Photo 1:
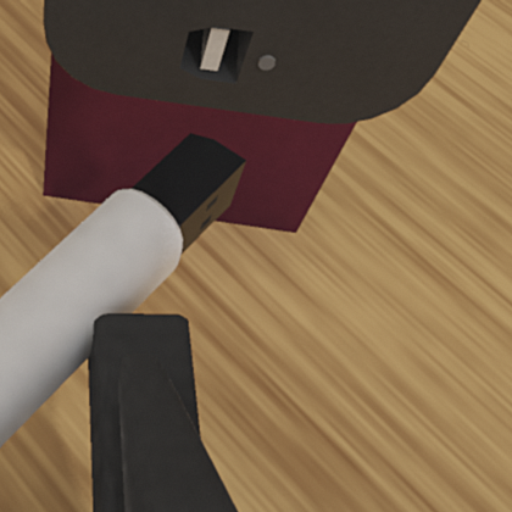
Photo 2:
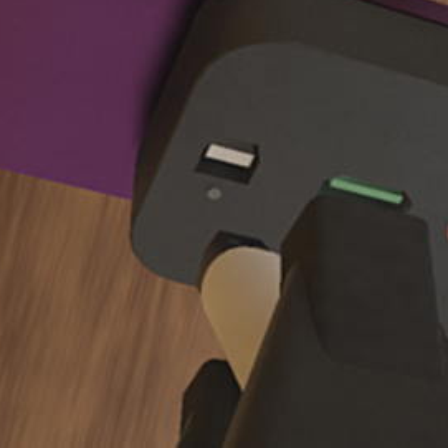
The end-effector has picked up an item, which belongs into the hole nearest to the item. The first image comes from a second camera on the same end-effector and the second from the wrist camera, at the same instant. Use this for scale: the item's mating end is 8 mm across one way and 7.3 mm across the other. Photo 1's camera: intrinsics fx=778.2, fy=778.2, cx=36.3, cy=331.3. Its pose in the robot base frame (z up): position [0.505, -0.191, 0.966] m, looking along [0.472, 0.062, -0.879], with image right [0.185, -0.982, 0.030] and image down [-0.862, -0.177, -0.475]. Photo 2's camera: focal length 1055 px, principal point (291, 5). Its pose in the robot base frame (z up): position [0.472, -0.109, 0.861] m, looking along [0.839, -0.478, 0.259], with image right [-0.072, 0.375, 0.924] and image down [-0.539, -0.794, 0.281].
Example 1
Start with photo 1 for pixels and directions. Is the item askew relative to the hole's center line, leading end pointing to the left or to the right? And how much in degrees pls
Right, 33 degrees
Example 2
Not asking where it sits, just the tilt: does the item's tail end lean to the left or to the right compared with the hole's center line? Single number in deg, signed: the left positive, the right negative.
33
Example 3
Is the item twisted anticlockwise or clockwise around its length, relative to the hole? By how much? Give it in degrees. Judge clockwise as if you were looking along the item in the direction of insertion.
Anticlockwise, 1 degree
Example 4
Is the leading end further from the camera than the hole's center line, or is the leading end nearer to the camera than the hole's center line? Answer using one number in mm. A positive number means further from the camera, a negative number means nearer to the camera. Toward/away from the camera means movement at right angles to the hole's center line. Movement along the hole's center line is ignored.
-0.2
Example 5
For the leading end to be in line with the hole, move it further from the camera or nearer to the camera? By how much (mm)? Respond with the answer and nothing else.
Further, 0.2 mm
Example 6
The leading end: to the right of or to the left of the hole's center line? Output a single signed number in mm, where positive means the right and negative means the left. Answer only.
0.8
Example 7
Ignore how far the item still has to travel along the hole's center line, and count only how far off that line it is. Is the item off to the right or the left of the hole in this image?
The right
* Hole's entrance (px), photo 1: (214, 54)
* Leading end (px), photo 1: (213, 165)
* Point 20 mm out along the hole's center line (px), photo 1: (205, 177)
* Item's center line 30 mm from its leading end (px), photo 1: (35, 338)
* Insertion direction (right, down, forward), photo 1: [0.16, -0.87, 0.47]
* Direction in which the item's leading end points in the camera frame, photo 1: [0.68, -0.66, 0.34]
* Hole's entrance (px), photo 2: (230, 159)
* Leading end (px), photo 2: (232, 262)
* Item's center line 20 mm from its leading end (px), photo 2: (264, 311)
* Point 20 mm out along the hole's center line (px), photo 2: (232, 267)
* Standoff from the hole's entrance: 18.3 mm
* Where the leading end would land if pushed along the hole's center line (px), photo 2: (230, 163)
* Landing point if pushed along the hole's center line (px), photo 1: (220, 53)
